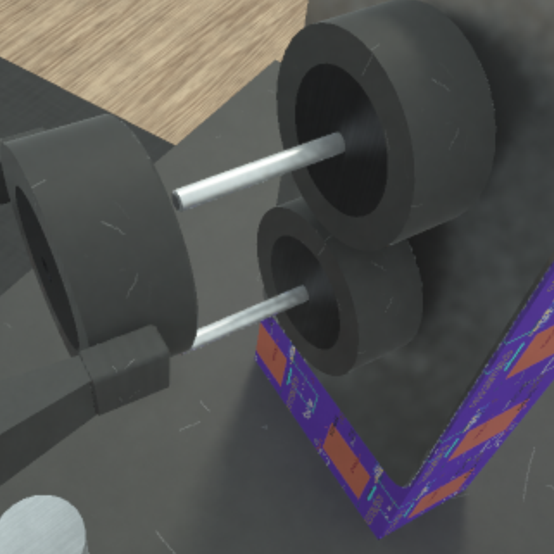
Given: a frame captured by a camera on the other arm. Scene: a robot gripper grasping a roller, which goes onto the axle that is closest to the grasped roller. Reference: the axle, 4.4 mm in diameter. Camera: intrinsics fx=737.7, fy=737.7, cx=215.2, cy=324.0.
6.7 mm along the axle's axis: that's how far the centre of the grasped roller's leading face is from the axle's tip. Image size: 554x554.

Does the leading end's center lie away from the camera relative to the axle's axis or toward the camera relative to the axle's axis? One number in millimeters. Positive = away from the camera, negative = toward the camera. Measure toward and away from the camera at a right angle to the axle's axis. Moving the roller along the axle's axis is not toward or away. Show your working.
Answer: Leading end at [146, 235], axle at [175, 201]
Gap along the axis ≈ 6.7 mm
Pushed straight on, it lands at [176, 224]
Its miss has a component of 6.7 px away from the camera
Scale that way ≈ 1.6 px/mm
Offset = 6.7 / 1.6 = 4.2 mm
So: +4.2
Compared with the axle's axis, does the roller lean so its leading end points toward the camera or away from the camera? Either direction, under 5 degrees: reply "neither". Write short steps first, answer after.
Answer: If it were straight, the roller would be seen about 74° from end-on
It's seen about 76° from end-on
Its rear end leans 76 - 74 = 2° away from the camera, so its leading end points toward the camera
So: neither
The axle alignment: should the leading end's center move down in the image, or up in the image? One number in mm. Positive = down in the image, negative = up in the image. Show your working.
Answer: Leading end at [146, 235], axle at [175, 201]
Gap along the axis ≈ 6.7 mm
Pushed straight on, it lands at [176, 224]
Its miss has a component of 21.3 px down in the image
Scale that way ≈ 5.11 px/mm
Offset = 21.3 / 5.11 = 4.2 mm
So: -4.2
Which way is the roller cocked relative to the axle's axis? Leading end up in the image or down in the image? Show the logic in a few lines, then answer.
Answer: Leading end at [146, 235]
20 mm back along its center line: [50, 268]
If it were straight, that would be at [51, 270]
The difference has a component of 2.8 px up in the image
At about 5.31 px/mm, that's 2.8 / 5.31 = 0.5 mm
Its rear end leans asin(0.5 / 20) = 1° that way, so its leading end points down in the image
So: Down
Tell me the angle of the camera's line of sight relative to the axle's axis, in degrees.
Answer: 71
